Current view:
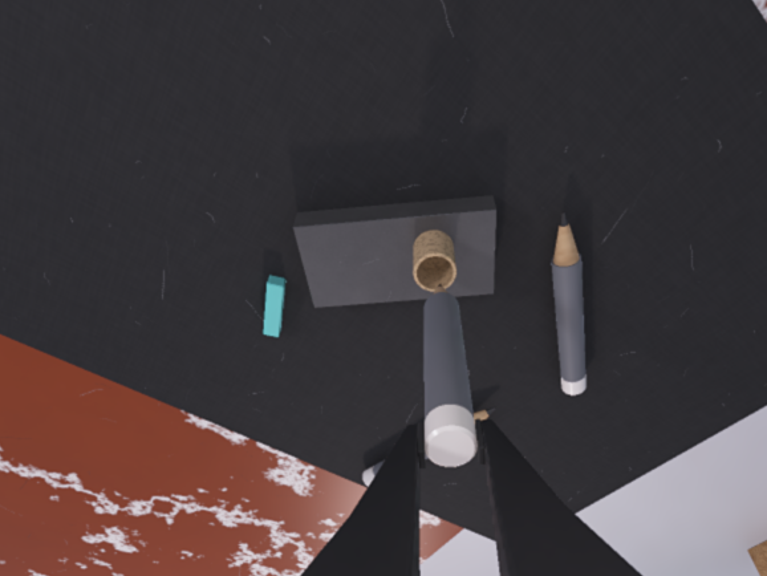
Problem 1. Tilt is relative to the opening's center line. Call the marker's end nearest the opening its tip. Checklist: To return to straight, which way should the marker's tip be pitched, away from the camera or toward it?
The tip should be pitched 11° toward the camera.
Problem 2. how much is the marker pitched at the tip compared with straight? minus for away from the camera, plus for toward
-11°
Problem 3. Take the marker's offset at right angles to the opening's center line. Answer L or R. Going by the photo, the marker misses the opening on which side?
R
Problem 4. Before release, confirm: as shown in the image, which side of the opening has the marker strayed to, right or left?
Right
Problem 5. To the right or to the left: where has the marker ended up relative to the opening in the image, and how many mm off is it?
To the right, 2 mm
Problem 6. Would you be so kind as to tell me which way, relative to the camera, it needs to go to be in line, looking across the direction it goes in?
Toward the camera
